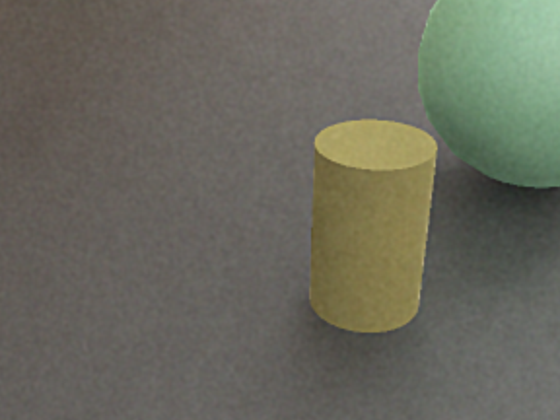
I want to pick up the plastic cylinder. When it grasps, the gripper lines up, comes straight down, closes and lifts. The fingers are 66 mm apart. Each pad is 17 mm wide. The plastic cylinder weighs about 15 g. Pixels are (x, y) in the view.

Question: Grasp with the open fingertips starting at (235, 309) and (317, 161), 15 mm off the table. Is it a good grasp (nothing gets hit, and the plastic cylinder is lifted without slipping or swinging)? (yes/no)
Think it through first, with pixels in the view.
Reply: Way in: clear.
The fingers overlap it by 23 mm from their tips.
They only catch its edge, so the first finger pushes it aside.
Answer: no
